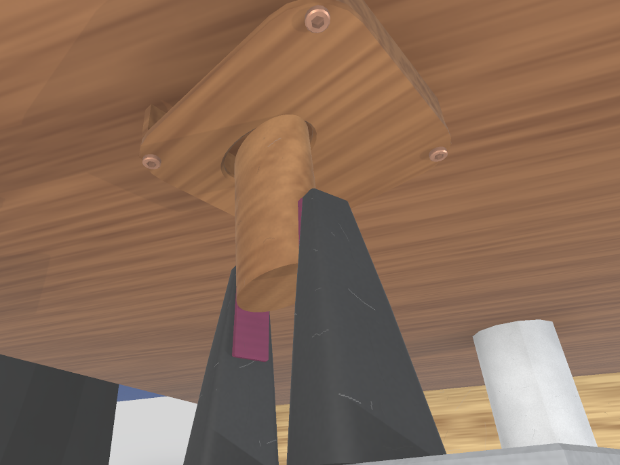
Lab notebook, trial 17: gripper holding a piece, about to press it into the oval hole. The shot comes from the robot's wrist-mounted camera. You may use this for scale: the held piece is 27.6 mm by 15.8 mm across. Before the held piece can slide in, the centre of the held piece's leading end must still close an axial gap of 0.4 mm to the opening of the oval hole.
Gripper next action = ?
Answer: Twist the piece 18° clockwise, as seen from its back end. Move the piece 1 mm left and 1 mm to the far side. Then guide it straight in.
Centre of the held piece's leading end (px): (269, 152)
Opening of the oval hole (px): (266, 154)
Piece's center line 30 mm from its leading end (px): (276, 254)
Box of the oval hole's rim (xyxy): [224, 121, 313, 181]
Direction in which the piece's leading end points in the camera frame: [-0.07, -0.88, 0.47]
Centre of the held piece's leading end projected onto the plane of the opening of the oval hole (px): (269, 151)
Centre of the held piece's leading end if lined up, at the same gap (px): (266, 155)
